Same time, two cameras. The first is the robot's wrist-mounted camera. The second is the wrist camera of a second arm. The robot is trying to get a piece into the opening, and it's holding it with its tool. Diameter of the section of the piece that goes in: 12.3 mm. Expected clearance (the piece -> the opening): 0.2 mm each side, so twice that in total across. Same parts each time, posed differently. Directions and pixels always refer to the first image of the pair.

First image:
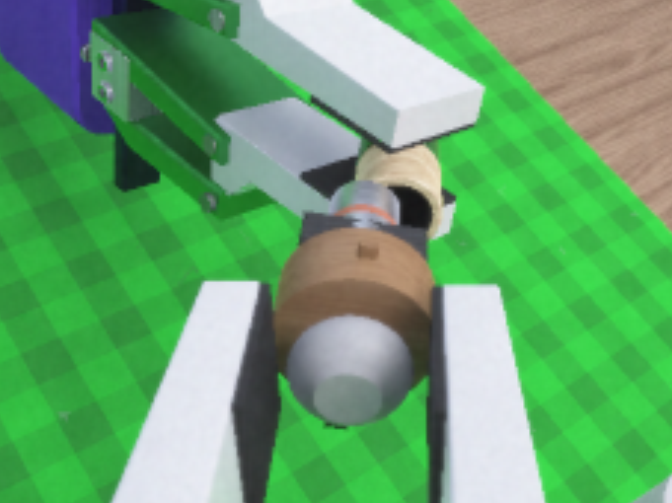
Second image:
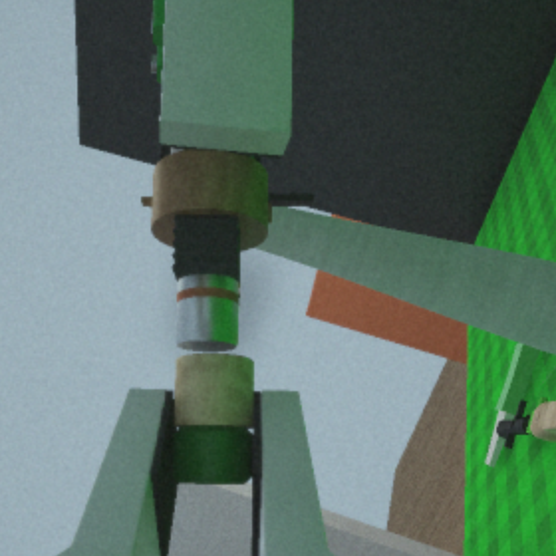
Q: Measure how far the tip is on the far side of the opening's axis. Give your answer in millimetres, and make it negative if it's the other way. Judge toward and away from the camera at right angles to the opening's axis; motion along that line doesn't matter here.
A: -2.0

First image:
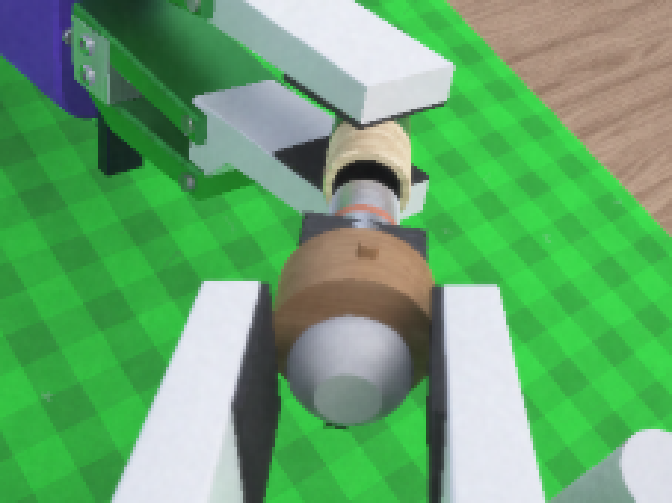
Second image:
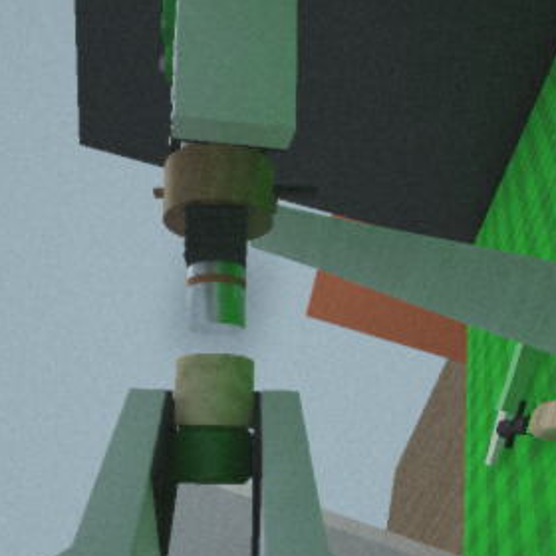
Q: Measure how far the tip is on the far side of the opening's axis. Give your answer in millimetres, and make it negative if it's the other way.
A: 0.0

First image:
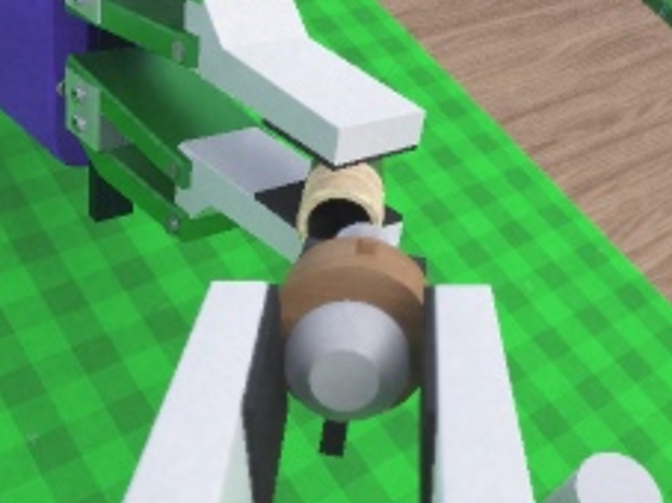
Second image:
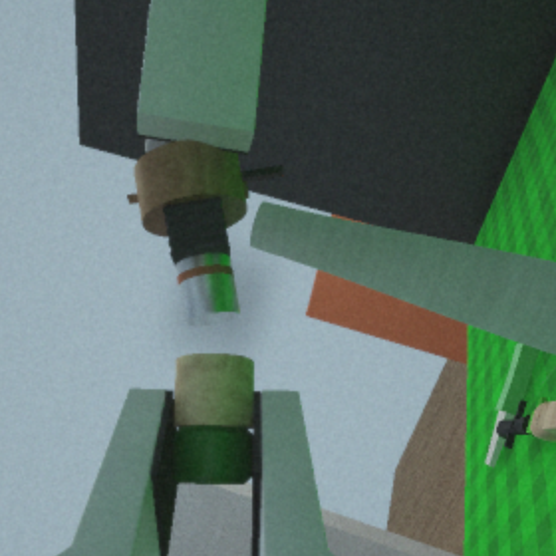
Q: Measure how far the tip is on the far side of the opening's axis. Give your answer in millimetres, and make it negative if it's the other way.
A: -0.8

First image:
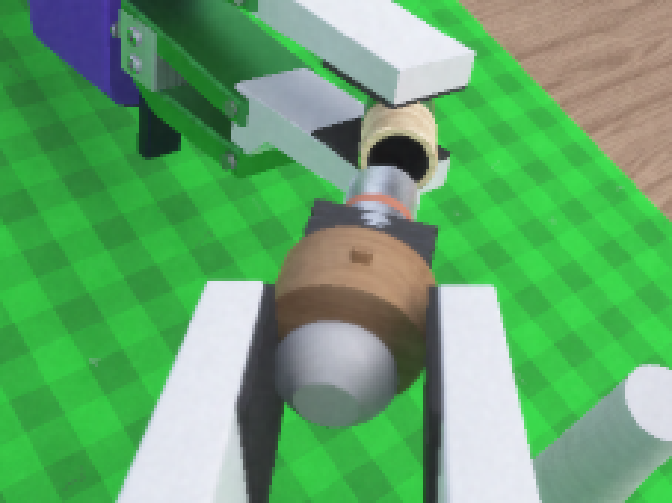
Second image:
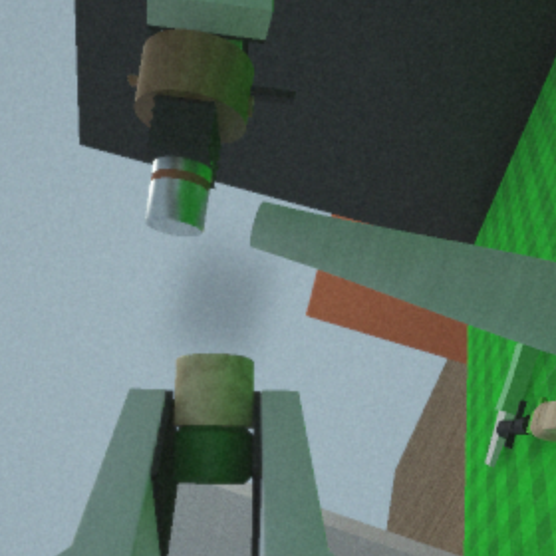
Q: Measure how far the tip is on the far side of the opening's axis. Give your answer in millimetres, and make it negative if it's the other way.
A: -9.3
